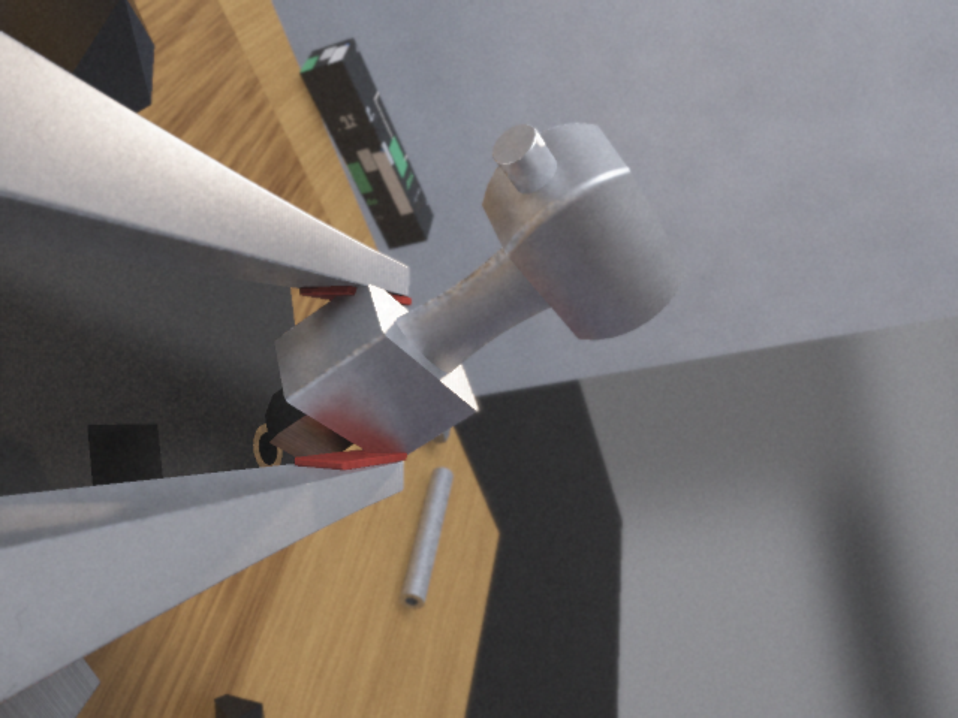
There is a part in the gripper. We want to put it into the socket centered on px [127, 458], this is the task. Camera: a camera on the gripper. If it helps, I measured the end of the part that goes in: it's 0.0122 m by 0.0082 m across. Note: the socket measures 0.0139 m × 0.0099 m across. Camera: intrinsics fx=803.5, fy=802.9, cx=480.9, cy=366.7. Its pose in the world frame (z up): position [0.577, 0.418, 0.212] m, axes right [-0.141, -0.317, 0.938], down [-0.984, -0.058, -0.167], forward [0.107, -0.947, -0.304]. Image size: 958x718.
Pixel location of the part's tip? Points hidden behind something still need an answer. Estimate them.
x=284, y=438
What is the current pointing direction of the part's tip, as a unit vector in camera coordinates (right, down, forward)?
[-0.82, 0.53, 0.23]
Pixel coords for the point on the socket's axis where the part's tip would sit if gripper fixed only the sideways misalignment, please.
x=194, y=447
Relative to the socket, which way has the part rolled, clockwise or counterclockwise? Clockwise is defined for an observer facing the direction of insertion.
Clockwise
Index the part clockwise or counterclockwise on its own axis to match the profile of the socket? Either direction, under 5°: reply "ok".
Counterclockwise
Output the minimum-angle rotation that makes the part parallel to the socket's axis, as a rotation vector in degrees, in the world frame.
[-1, -22, 0]
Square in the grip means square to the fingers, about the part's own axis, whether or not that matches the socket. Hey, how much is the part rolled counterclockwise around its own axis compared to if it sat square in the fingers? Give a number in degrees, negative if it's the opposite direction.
-31
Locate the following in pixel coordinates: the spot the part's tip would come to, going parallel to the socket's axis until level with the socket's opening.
x=226, y=448
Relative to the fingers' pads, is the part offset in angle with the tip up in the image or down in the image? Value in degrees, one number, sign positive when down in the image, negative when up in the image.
33
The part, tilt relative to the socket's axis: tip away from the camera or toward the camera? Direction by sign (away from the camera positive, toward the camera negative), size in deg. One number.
-2
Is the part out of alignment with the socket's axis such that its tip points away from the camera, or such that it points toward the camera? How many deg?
Toward, 2°
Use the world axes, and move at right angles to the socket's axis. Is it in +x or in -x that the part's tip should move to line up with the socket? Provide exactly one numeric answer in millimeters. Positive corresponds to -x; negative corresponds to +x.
0.5
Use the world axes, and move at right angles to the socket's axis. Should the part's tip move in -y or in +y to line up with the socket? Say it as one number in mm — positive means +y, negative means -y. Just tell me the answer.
23.3
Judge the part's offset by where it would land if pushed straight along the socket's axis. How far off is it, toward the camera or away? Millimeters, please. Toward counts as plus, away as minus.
-23.3 mm
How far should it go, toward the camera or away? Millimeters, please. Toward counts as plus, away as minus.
+23.3 mm
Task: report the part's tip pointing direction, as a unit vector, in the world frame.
[-0.38, 0.01, -0.93]
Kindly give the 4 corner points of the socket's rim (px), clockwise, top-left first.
x=87, y=424, x=157, y=423, x=163, y=488, x=93, y=496
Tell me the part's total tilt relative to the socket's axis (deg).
22°
